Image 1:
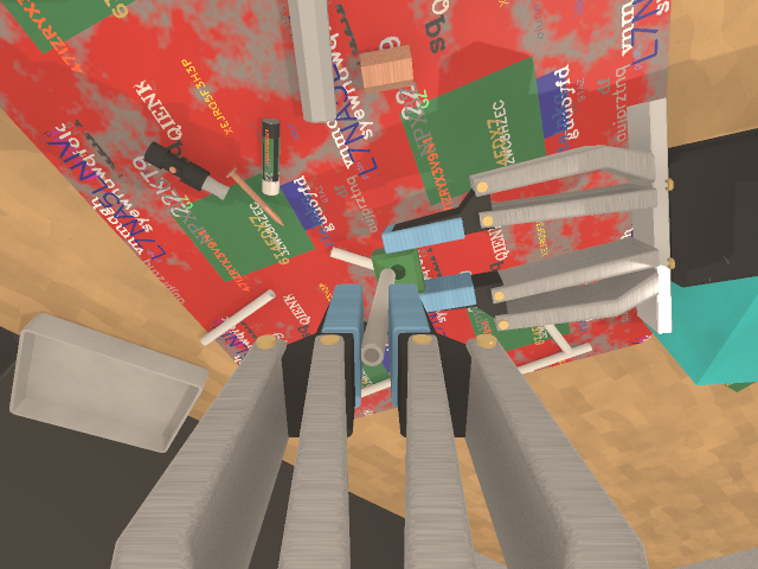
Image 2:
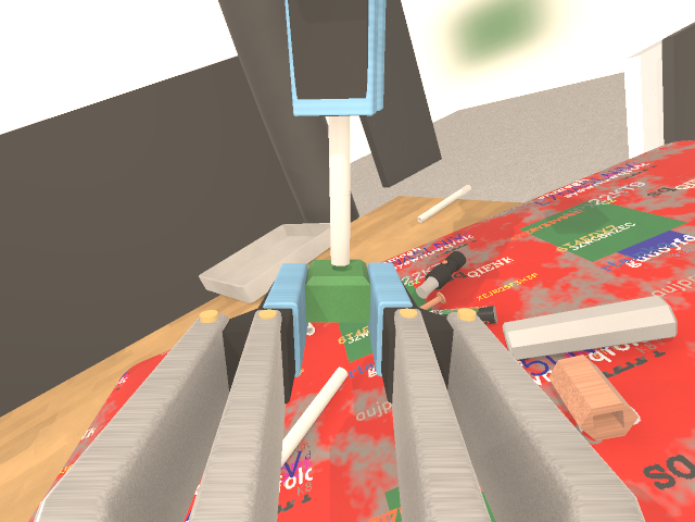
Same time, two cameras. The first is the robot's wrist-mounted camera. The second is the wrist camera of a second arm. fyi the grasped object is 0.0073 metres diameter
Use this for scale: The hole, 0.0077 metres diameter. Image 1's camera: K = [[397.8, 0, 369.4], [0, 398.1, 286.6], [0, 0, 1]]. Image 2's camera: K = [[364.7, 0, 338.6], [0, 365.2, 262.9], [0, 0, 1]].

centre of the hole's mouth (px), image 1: (397, 272)
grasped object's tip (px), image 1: (387, 275)
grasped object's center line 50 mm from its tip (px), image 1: (379, 314)
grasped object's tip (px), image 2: (340, 262)
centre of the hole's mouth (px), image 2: (342, 267)
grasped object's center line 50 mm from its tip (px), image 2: (339, 124)
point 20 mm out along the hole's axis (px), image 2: (342, 215)
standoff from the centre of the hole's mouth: 0.2 mm
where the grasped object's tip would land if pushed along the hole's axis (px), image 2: (340, 263)
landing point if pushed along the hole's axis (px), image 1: (387, 275)
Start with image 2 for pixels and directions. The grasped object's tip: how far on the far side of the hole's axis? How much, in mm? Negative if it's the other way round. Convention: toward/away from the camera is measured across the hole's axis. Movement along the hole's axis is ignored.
5.1
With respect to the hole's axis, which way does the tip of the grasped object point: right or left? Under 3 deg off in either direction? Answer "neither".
neither
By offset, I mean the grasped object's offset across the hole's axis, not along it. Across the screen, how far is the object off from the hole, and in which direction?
0.6 mm to the left
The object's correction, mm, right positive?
0.6 mm
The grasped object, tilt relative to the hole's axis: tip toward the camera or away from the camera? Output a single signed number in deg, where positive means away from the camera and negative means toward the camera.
1
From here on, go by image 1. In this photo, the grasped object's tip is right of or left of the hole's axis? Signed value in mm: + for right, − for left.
-4.4
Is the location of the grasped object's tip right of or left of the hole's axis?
left
